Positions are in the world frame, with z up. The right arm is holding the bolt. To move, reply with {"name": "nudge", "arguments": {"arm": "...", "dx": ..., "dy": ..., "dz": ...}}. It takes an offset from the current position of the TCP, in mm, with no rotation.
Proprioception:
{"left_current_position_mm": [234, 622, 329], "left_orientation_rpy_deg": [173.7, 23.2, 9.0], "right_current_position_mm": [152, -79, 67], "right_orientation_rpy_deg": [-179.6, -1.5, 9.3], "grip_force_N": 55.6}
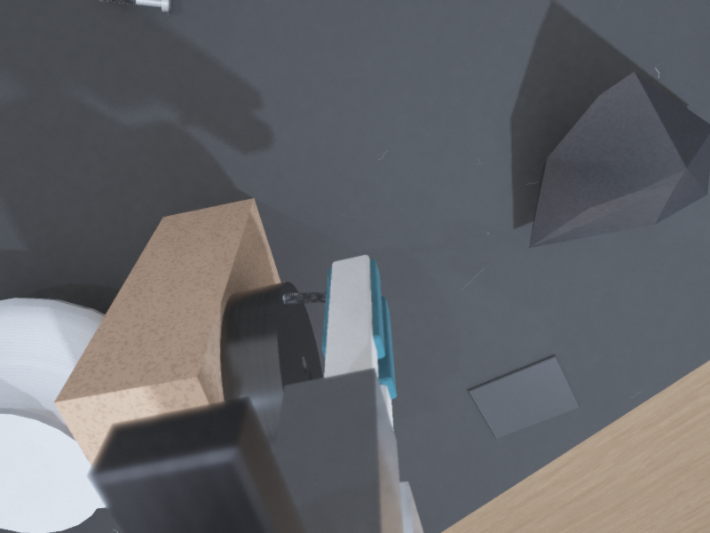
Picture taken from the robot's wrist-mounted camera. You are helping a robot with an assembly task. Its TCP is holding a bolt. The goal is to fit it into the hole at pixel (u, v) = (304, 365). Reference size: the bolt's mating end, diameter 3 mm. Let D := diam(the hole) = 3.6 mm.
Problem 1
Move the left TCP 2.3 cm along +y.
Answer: {"name": "nudge", "arguments": {"arm": "left", "dx": 0, "dy": 23, "dz": 0}}
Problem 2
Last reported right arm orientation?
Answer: [-179.6, -1.5, 9.3]
